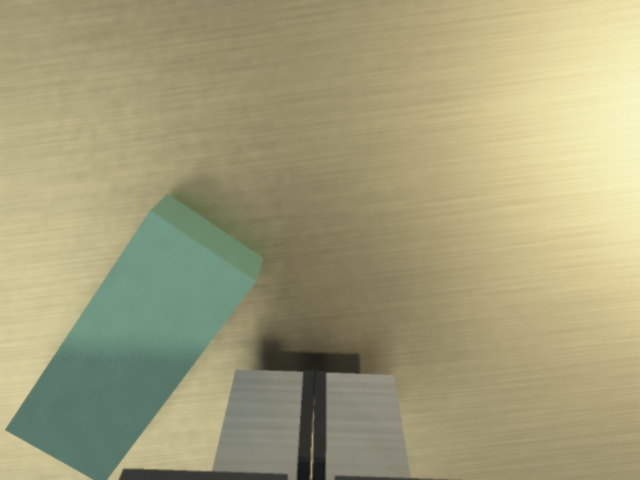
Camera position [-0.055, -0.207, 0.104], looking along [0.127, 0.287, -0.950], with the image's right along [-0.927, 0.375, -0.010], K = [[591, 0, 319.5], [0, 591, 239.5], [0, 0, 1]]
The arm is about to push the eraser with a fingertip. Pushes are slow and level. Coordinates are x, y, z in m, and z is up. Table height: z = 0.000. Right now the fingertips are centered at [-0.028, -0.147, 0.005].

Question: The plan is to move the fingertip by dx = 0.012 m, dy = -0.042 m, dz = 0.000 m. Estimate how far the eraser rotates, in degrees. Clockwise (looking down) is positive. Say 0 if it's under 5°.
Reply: -48

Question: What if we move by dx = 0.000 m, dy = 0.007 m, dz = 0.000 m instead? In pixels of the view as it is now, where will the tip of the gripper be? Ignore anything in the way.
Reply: [326, 431]

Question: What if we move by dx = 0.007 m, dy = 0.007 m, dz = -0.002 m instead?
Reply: [294, 438]
